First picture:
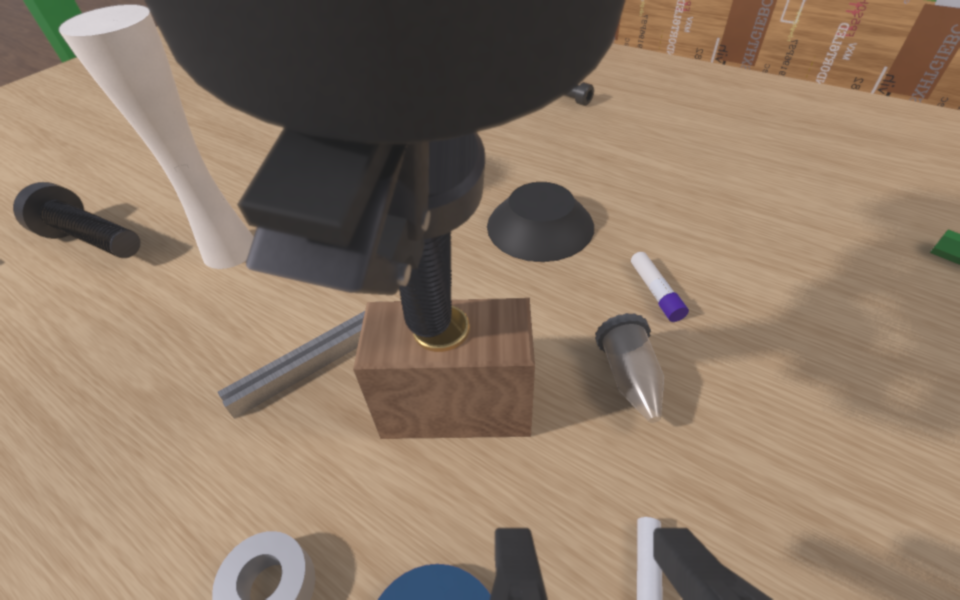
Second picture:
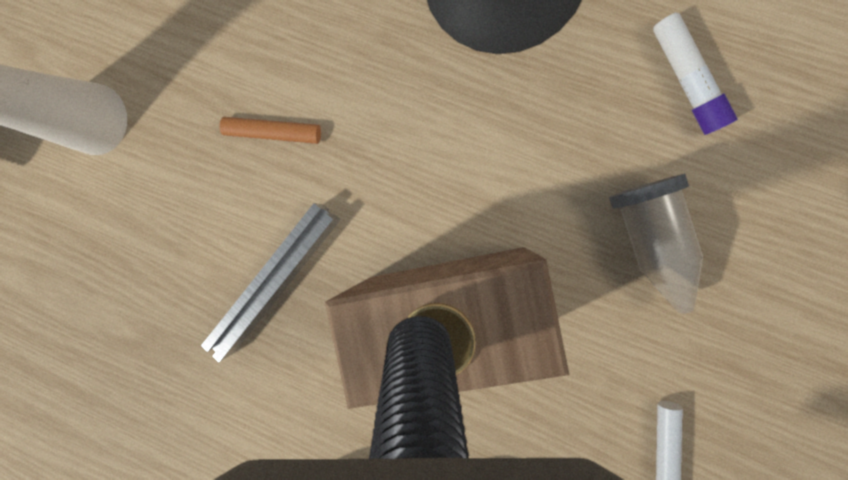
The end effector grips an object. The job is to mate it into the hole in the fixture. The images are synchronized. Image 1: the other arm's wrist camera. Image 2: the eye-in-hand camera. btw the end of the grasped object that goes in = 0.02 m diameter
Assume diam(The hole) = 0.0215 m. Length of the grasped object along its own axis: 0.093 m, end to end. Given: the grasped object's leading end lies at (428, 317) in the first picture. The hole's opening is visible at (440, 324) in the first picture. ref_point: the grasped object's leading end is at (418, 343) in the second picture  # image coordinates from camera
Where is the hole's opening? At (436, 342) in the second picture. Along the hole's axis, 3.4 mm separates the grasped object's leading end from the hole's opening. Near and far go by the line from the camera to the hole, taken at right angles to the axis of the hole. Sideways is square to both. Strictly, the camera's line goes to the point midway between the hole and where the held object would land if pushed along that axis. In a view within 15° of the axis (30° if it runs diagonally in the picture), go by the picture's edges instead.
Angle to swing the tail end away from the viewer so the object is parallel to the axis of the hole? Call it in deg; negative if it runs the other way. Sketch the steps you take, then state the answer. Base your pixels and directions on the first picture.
If it were straight, the object would be seen about 42° from end-on
It's seen about 28° from end-on
Its tail end leans 42 - 28 = 14° toward the viewer, so its tip points away from the viewer
=> 14
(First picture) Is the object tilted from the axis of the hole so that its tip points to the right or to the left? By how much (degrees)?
Left, 3°
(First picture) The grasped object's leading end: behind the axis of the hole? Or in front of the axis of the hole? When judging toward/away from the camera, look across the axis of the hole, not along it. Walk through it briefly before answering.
The first picture: tip at (428, 317), hole at (440, 324)
The second picture: tip at (418, 343), hole at (436, 342)
Let g be the gap along the axis, d the offset away from the first picture's camera, and s the offset to the right in the first picture
s ≈ -4.6 mm
In the first picture it looks 4.0 mm out along the axis: 0.65 g + 0.76 d + 0.01 s = 4.0
In the second picture it looks 2.2 mm out along the axis: 0.3 g - 0.73 d - 0.62 s = 2.2
Solving: g = 3.5 mm, d = 2.3 mm
=> Behind
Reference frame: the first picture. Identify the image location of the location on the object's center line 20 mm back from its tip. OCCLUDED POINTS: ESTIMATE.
(425, 292)
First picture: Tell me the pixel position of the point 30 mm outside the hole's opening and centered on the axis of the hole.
(432, 273)
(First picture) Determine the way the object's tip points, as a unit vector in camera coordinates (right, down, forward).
[-0.04, 0.49, 0.87]
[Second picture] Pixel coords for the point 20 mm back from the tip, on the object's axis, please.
(418, 381)
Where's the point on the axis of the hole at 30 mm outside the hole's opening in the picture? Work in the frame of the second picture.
(425, 379)
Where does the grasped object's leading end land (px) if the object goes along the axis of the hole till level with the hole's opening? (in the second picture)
(420, 340)
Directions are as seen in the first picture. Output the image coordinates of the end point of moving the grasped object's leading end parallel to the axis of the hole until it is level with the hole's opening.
(429, 322)
